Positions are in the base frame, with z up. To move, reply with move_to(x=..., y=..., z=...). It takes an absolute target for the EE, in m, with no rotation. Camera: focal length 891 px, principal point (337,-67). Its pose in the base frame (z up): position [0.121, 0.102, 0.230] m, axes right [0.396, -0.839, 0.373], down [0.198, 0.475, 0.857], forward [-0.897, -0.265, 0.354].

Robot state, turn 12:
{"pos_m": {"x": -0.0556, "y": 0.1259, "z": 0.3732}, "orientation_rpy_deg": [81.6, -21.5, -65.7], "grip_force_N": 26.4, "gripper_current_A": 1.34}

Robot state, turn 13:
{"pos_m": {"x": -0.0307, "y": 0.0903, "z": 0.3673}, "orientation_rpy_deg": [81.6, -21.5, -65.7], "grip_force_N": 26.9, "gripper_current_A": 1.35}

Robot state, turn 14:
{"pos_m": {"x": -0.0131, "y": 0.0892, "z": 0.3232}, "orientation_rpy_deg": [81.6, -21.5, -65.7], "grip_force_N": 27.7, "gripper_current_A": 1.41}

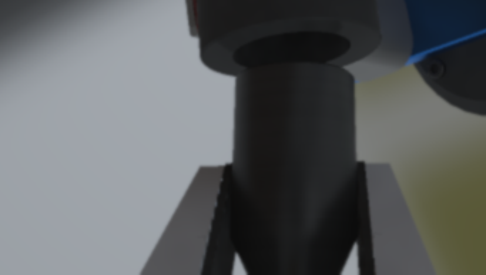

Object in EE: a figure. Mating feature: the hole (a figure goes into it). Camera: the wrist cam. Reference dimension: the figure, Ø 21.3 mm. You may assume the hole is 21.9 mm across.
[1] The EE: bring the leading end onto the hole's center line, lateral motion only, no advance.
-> move_to(x=-0.0147, y=0.0892, z=0.3247)
